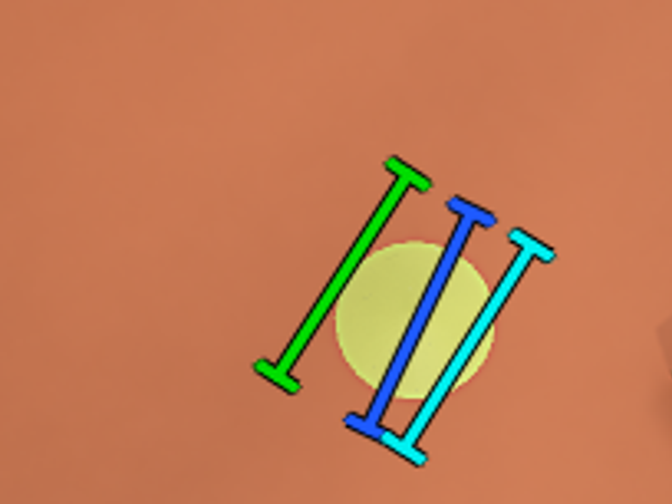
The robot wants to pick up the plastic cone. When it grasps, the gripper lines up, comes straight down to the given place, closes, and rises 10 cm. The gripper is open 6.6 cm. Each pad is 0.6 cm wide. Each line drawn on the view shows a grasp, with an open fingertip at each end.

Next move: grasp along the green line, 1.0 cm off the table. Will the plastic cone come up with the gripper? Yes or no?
No
